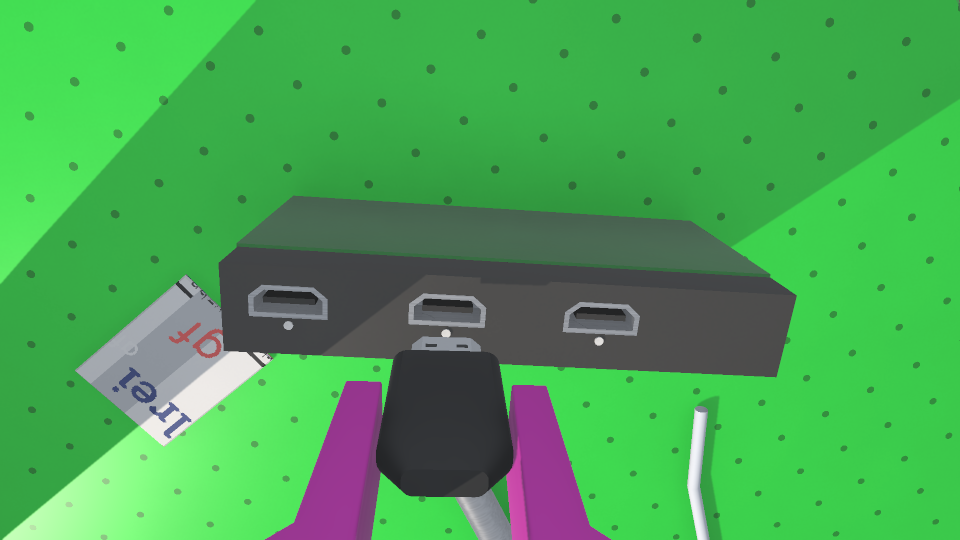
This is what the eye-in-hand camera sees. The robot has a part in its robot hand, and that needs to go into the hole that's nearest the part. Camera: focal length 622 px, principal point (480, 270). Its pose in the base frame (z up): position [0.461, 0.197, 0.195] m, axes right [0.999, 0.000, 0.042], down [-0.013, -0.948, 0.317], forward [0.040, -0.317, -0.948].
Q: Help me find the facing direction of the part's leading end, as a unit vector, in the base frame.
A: [0.00, 0.00, -1.00]
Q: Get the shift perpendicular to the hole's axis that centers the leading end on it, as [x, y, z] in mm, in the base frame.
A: [0.2, 3.9, 0.0]
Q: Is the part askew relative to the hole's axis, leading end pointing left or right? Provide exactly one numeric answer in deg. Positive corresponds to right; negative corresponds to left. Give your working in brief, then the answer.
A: Leading end at (446, 346)
30 mm back along its center line: (445, 428)
If it were straight, that would be at (444, 427)
The difference has a component of 0.7 px right
At about 6.24 px/mm, that's 0.7 / 6.24 = 0.1 mm
Its rear end leans asin(0.1 / 30) = 0° that way
Final answer: 0
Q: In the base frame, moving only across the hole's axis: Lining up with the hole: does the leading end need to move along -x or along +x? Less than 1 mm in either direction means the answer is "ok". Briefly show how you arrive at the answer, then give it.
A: Move right ≈ 0.1 mm, along [1.00, -0.04, 0.00]
Move to the far side ≈ -3.9 mm, along [-0.04, -1.00, 0.00]
x: 0.1 × 1.0 + -3.9 × -0.04 = 0.3 mm
Final answer: ok
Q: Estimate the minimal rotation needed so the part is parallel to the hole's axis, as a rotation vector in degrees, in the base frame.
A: [0, 0, 0]
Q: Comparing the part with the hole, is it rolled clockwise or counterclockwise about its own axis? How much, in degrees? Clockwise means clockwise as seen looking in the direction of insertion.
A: 1° counterclockwise
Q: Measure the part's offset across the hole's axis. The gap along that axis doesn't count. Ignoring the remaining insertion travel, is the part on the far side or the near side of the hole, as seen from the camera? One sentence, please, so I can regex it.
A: It is on the far side.
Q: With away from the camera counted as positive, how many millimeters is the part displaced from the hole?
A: 3.9 mm
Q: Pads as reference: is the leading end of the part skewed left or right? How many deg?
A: 0°
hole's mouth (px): (447, 310)
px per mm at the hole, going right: 4.6
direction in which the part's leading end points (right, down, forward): [-0.05, -0.32, 0.95]
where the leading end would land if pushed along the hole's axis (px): (446, 326)
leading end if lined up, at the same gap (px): (447, 329)
